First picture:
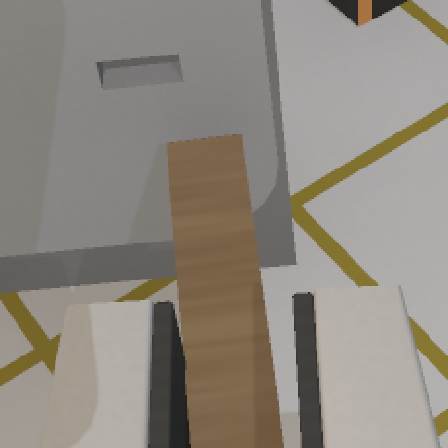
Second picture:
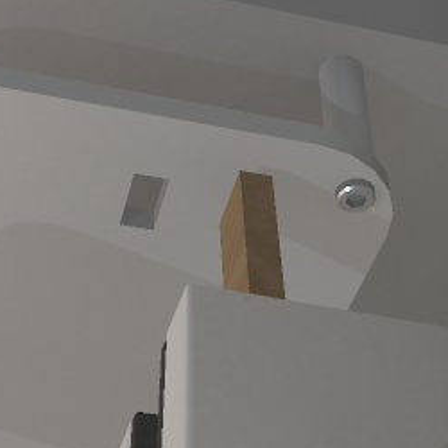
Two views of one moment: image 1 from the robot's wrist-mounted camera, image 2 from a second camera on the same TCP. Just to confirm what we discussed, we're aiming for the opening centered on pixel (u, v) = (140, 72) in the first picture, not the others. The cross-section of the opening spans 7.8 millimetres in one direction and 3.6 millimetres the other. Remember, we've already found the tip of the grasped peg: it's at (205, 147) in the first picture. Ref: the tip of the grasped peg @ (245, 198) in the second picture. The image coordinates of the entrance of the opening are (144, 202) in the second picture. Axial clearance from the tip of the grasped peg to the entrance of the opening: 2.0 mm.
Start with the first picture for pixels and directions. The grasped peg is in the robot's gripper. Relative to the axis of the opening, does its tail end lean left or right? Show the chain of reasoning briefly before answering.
Tip at (205, 147)
30 mm back along its center line: (234, 414)
If it were straight, that would be at (216, 412)
The difference has a component of 18.0 px right
At about 11.94 px/mm, that's 18.0 / 11.94 = 1.5 mm
Its tail end leans asin(1.5 / 30) = 3° that way, so its tip points left
Answer: Right

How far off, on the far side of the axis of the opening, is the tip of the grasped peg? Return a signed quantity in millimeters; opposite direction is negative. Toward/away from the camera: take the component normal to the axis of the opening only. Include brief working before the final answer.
The first picture: tip at (205, 147), opening at (140, 72)
The second picture: tip at (245, 198), opening at (144, 202)
Let g be the gap along the axis, d the offset away from the first picture's camera, and s the offset to the right in the first picture
s ≈ 6.2 mm
In the first picture it looks 7.4 mm out along the axis: 0.69 g + 0.72 d - 0.03 s = 7.4
In the second picture it looks 10.0 mm across the axis (right is positive): 0.96 d + 0.29 s = 10.0
Solving: g = 2.1 mm, d = 8.5 mm
Answer: +8.5

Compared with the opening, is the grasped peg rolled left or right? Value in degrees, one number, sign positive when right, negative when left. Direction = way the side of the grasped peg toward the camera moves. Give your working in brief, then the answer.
Across its tip, its midline runs from (167, 152) to (242, 143)
Matched to the opening, that would run from (168, 152) to (242, 142)
So it's rolled about 1° right
Answer: +1

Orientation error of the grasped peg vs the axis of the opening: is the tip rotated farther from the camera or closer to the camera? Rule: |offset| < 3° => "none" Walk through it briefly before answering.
If it were straight, the grasped peg would be seen about 47° from end-on
It's seen about 48° from end-on
Its tail end leans 48 - 47 = 1° farther from the camera, so its tip points closer to the camera
Answer: none

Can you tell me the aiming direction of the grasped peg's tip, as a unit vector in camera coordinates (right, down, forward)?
[-0.11, -0.78, 0.62]

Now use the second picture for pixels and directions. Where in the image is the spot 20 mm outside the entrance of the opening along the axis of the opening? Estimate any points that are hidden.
(137, 362)

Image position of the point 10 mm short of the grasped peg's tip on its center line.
(251, 272)

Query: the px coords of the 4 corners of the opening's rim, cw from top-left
(134, 173), (169, 179), (153, 230), (119, 224)

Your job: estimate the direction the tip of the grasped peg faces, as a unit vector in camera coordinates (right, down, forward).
[-0.08, -0.72, 0.69]

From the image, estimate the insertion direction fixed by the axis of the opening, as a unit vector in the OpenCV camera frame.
[-0.05, -0.75, 0.66]

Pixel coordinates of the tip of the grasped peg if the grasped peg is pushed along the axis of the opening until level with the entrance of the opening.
(244, 183)

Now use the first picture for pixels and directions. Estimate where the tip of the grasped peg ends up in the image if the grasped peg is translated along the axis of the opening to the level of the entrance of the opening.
(204, 133)

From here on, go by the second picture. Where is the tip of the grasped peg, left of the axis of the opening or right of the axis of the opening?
Right

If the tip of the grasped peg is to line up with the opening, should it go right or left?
Left
